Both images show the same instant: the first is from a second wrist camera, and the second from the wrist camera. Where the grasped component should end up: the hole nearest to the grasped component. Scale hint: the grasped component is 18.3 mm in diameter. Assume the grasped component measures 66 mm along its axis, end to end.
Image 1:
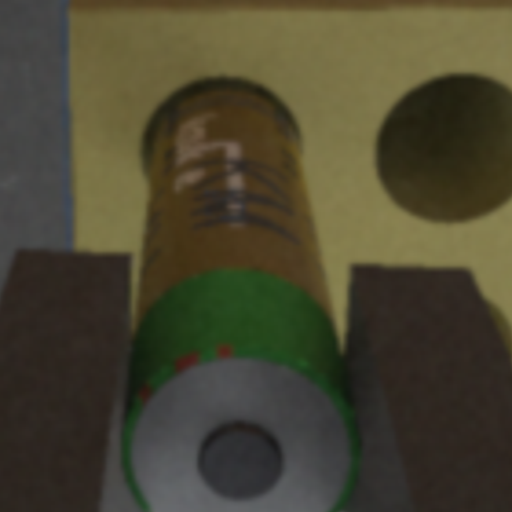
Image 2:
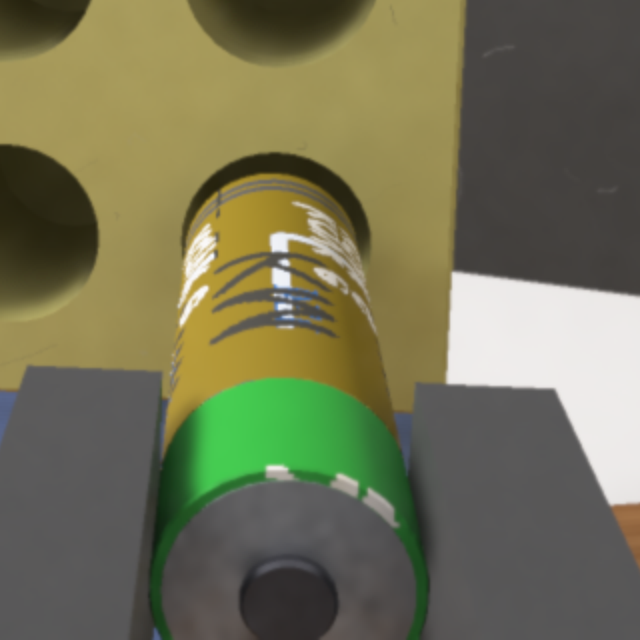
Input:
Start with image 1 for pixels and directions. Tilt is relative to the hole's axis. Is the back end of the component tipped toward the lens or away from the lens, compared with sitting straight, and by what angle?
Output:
Toward the lens, 3°
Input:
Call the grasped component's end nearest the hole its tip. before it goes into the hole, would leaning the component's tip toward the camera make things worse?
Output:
no
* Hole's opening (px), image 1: (221, 152)
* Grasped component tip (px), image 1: (225, 160)
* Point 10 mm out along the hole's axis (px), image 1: (228, 184)
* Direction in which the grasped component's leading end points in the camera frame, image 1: [0.07, -0.28, 0.96]
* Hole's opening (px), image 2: (275, 244)
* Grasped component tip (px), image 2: (271, 255)
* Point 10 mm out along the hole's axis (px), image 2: (269, 273)
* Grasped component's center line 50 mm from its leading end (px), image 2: (282, 483)
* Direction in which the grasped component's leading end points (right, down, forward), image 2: [0.07, -0.28, 0.96]
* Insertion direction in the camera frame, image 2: [0.15, -0.24, 0.96]
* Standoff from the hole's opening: 3 mm
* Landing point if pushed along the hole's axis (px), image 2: (272, 246)
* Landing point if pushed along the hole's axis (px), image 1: (223, 150)
